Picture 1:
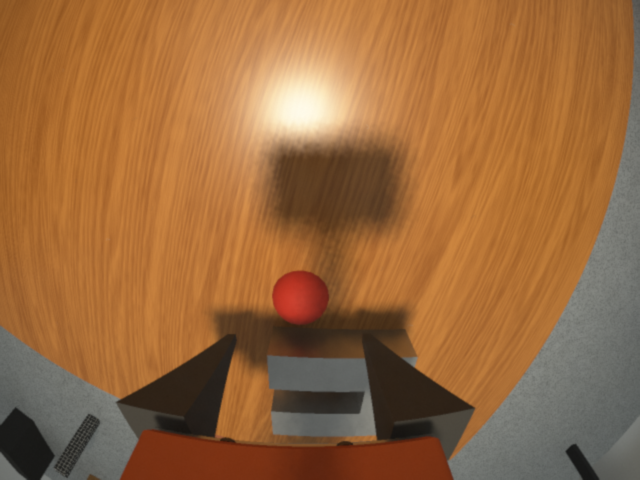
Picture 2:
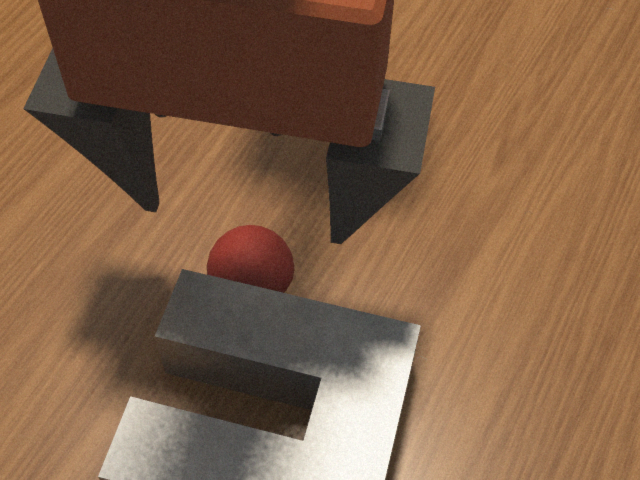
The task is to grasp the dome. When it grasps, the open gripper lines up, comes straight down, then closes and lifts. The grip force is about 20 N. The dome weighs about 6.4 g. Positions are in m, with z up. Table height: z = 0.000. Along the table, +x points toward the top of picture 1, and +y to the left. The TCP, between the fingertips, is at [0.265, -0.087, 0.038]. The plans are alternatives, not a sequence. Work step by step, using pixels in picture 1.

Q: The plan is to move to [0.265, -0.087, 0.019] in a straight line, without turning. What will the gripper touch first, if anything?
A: Path of the gripper's tip: [298, 338] to [299, 318]
Height above the table: 0.038 m to 0.019 m
Nothing is in the way.
Answer: Nothing

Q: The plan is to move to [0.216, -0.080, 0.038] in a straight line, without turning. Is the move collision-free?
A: Path of the gripper's tip: [298, 338] to [290, 402]
Height above the table: 0.038 m to 0.038 m
Nothing is in the way.
Answer: Yes.

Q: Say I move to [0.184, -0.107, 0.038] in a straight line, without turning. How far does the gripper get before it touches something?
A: Path of the gripper's tip: [298, 338] to [334, 431]
Height above the table: 0.038 m to 0.038 m
Nothing is in the way.
Answer: All the way
